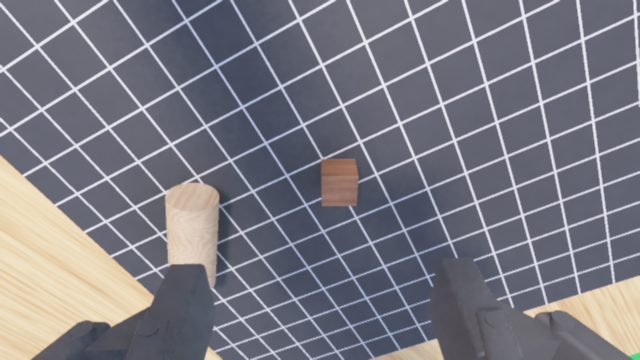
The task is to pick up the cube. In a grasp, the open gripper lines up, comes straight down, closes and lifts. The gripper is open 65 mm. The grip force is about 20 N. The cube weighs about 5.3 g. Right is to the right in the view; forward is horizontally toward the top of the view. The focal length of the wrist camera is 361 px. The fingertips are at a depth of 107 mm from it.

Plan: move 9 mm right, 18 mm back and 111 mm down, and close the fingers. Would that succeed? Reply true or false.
true

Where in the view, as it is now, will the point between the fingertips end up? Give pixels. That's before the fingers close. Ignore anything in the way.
(334, 164)

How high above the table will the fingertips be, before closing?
11 mm

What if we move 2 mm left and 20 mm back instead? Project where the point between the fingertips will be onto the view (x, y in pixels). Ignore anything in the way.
(316, 331)

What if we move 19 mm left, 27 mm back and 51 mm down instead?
(278, 244)

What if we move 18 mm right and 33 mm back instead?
(375, 356)
